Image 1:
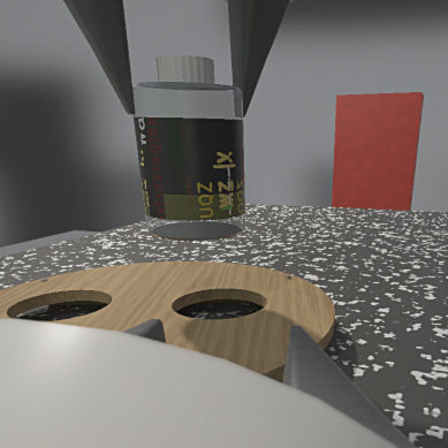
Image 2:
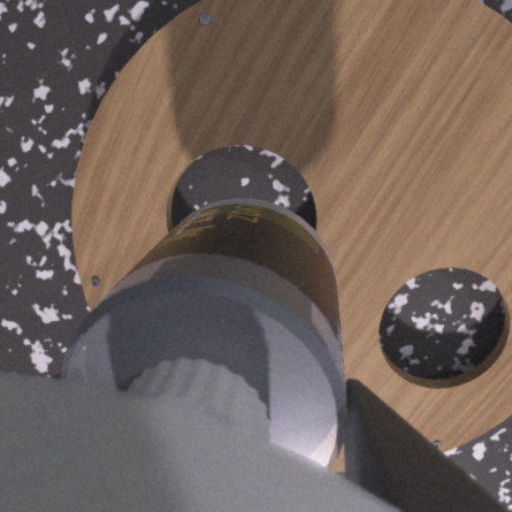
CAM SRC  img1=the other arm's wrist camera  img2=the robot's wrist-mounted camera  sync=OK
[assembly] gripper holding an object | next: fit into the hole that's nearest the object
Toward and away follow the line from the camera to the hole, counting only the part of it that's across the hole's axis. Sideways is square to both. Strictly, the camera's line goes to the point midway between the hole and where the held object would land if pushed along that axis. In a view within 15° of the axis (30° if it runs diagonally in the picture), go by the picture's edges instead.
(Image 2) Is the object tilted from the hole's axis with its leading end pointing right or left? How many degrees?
Right, 1 degree

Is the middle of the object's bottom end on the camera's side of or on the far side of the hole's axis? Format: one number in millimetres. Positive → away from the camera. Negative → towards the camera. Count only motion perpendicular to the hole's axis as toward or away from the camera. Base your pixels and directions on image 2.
5.9

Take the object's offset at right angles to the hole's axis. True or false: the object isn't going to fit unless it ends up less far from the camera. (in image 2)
True

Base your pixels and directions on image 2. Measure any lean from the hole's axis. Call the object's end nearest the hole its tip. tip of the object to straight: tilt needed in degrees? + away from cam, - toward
-2°

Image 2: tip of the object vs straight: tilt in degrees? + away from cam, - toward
+2°
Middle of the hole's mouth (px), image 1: (219, 302)
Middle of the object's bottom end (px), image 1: (197, 230)
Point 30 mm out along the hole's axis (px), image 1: (216, 255)
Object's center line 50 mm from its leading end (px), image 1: (190, 137)
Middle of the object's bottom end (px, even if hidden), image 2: (245, 285)
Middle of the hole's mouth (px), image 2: (240, 220)
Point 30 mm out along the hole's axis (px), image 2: (227, 243)
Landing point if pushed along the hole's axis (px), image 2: (259, 243)
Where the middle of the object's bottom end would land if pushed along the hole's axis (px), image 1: (203, 300)

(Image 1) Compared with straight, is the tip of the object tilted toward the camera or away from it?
The tip is tilted 2° away from the camera.

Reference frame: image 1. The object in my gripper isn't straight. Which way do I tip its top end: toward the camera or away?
Away from the camera.
